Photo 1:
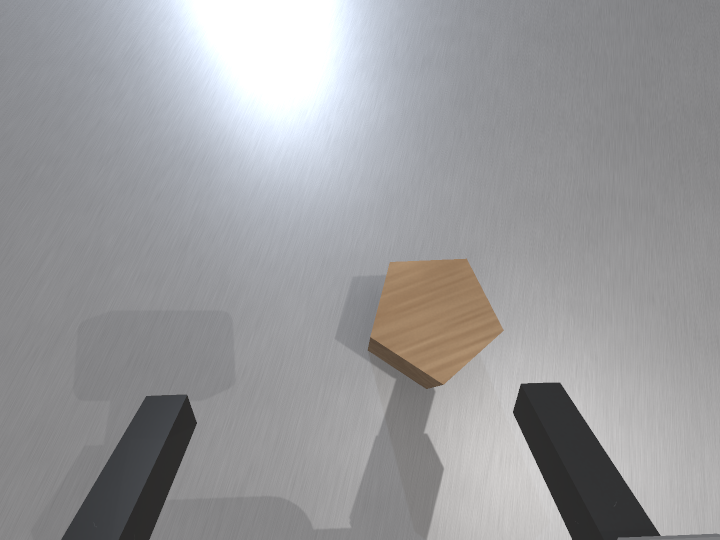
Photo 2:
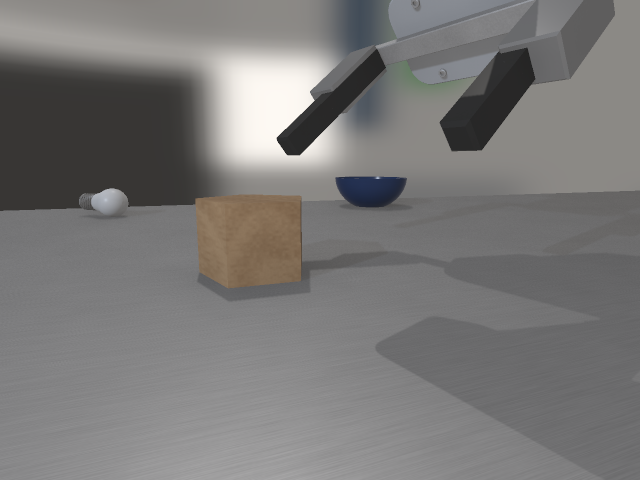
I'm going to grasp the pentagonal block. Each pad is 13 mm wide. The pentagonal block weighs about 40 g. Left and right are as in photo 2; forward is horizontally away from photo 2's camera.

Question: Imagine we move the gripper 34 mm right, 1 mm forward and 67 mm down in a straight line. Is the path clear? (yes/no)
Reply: no
